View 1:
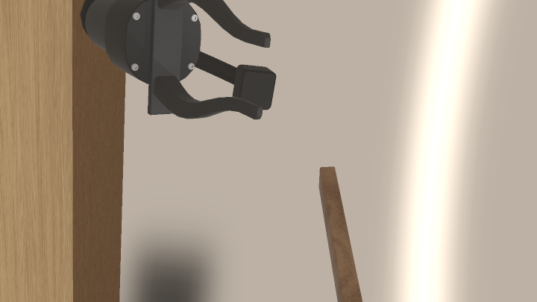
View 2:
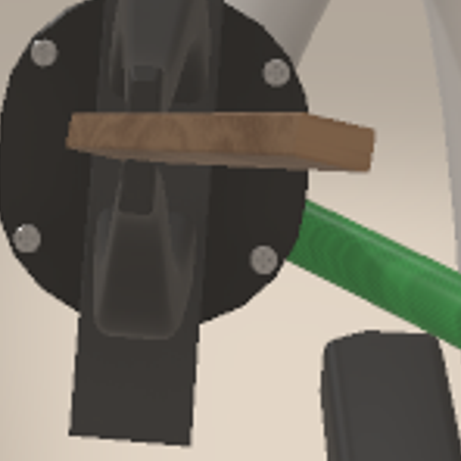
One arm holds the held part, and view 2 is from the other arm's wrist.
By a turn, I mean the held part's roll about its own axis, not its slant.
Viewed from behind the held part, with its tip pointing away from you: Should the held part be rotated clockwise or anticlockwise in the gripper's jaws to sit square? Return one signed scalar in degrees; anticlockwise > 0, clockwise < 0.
-7
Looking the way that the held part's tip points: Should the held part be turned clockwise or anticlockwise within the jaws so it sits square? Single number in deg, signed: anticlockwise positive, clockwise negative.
-7
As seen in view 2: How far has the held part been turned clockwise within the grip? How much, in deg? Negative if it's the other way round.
7
